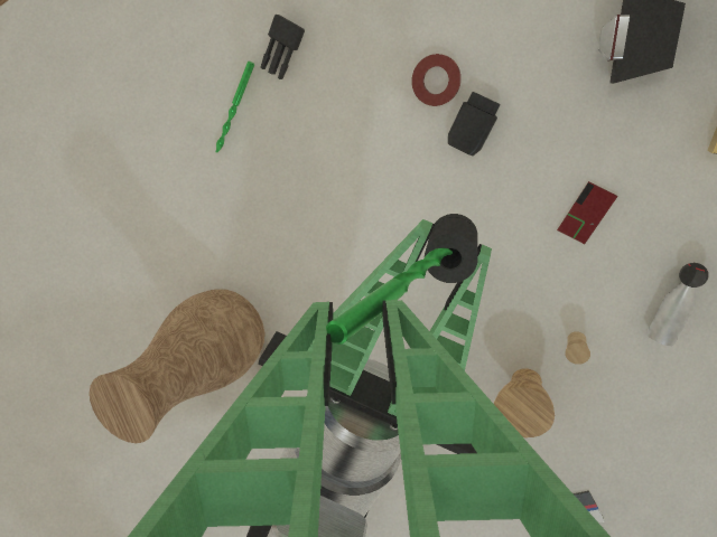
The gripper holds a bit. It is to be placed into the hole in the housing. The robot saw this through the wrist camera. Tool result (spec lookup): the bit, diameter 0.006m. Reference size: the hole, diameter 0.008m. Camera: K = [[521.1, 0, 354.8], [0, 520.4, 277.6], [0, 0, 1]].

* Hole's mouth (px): (450, 258)
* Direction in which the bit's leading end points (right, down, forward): [0.46, -0.28, 0.84]
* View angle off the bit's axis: 23°
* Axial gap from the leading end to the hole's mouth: 2.1 mm
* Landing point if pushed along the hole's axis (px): (445, 249)

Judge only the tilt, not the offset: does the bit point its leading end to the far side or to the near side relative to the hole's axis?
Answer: Far side

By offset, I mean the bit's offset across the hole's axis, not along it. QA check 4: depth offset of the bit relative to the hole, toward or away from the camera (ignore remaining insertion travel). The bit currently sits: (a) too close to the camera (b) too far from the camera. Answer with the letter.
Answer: a

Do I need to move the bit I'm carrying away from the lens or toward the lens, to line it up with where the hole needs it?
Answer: I need to move it away from the lens.

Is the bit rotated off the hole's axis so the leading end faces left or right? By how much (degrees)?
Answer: 16° right
